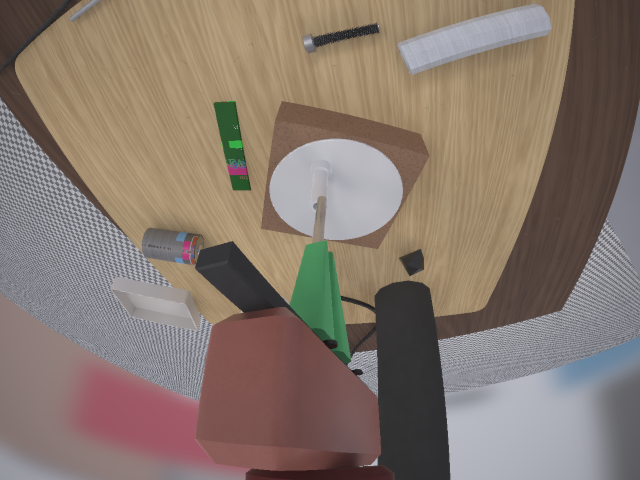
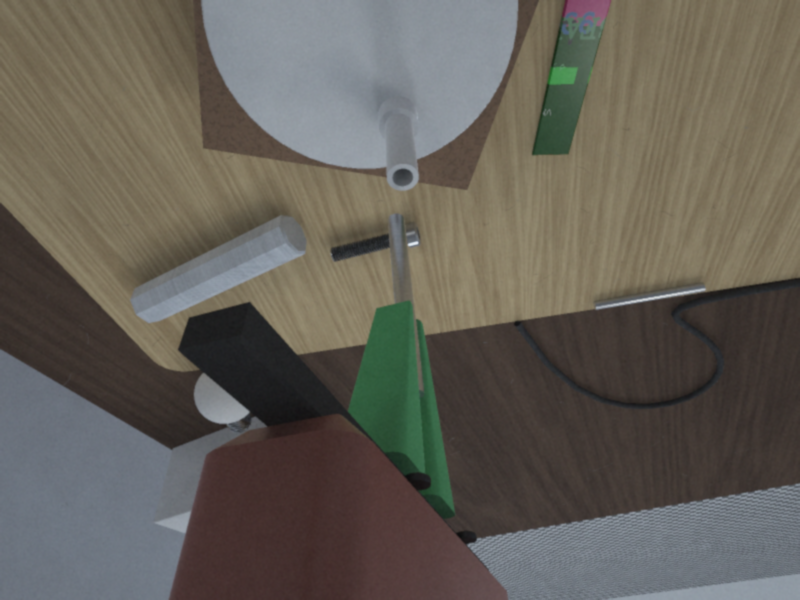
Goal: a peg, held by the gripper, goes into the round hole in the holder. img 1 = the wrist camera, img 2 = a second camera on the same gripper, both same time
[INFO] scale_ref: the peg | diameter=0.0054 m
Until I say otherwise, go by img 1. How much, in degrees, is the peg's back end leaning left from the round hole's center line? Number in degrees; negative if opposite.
2
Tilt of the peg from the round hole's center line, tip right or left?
Right
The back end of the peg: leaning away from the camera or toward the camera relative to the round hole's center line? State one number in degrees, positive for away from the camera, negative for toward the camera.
-3
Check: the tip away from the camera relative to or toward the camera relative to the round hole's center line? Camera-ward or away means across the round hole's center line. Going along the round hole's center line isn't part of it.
Toward
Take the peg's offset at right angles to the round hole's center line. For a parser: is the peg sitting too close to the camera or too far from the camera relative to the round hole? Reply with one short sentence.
It is too close to the camera.
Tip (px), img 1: [322, 199]
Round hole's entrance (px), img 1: [318, 206]
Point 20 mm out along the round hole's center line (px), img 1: [316, 232]
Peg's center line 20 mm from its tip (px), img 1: [319, 225]
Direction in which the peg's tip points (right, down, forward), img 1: [0.07, -0.73, 0.68]
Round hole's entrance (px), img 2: [402, 177]
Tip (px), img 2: [396, 220]
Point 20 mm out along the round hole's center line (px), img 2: [406, 219]
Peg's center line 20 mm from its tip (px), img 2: [400, 266]
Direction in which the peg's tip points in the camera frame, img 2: [-0.07, -0.78, 0.63]
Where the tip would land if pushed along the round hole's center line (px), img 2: [395, 207]
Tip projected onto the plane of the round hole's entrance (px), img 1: [322, 192]
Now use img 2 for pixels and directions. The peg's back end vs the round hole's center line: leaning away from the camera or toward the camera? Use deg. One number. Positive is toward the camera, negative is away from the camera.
-3
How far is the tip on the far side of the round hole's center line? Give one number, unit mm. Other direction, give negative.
11
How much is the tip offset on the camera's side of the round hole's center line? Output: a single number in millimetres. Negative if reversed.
-11
